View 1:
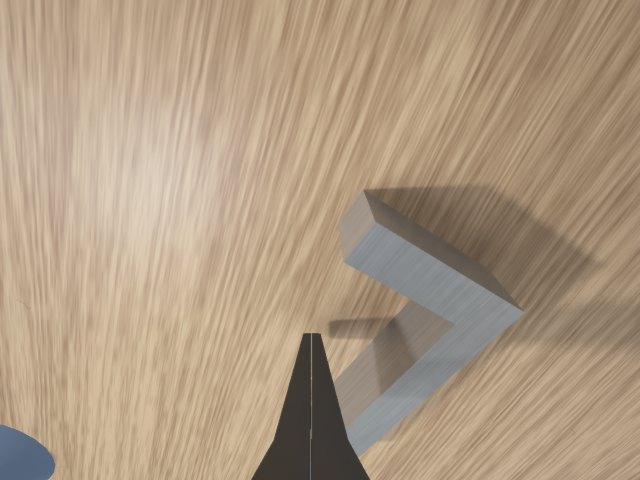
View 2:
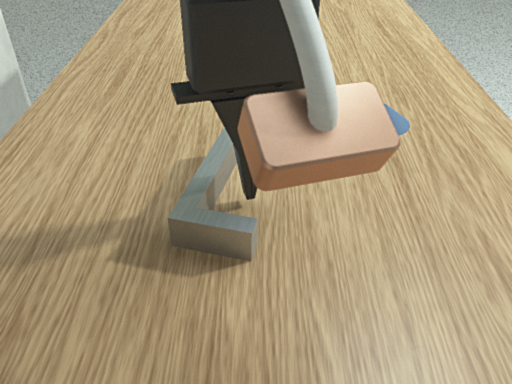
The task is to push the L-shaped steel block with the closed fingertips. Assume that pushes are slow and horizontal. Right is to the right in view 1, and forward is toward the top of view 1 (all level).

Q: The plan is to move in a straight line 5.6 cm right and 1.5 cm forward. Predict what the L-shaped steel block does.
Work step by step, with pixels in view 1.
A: The push goes from [311, 340] to [448, 310].
In view 1, it goes mostly right.
The center of mass is at [384, 357]. Projected to the push's height, it's at [381, 344].
The push's line passes above the center of mass.
Pushing right, above the center of mass, turns it clockwise.
Answer: It slides, and turns clockwise by about 10° (seen from above).

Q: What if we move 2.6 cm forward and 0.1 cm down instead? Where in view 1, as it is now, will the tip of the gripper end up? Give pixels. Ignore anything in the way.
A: [311, 289]

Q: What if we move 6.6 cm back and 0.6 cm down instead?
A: [313, 424]
